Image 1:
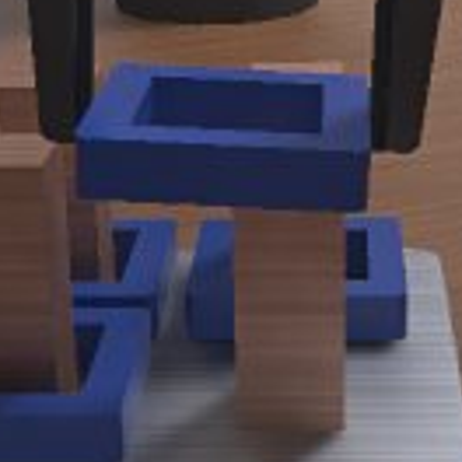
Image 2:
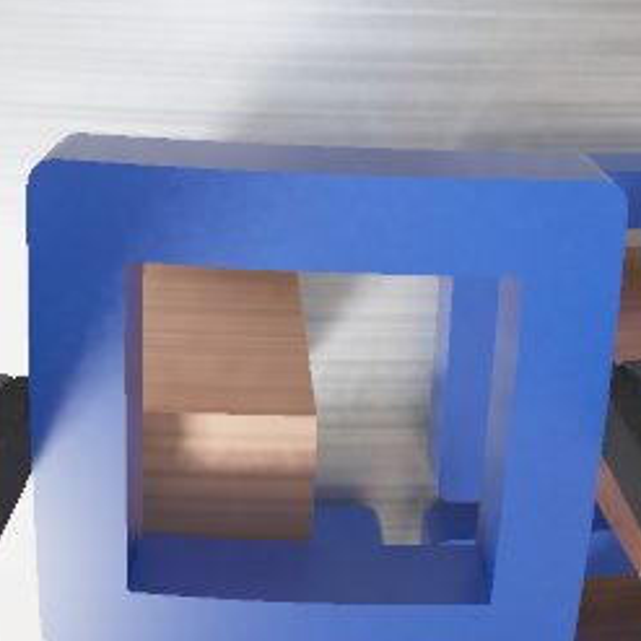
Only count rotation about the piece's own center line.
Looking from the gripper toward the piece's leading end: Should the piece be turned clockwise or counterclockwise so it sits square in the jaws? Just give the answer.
counterclockwise

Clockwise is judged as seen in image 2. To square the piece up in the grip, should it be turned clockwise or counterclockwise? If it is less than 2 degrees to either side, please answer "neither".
counterclockwise

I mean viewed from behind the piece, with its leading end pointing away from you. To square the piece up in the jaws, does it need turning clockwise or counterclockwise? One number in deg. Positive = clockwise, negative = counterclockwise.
-4
